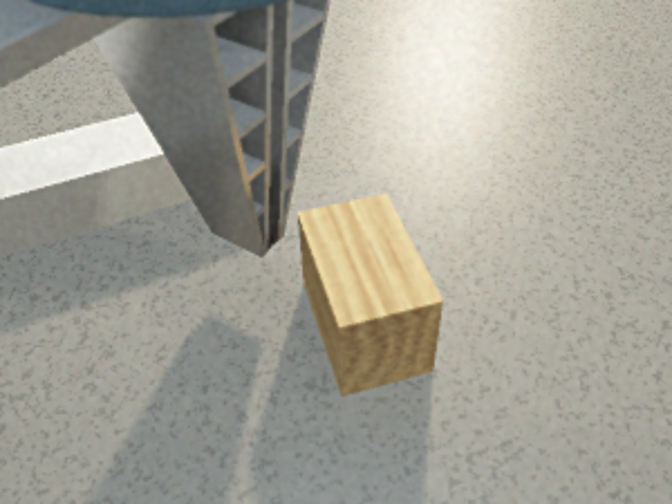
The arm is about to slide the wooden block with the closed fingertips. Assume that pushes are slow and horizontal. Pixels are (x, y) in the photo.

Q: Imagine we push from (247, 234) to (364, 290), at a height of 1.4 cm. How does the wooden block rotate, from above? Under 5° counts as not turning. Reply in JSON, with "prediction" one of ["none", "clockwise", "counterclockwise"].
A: {"prediction": "clockwise"}
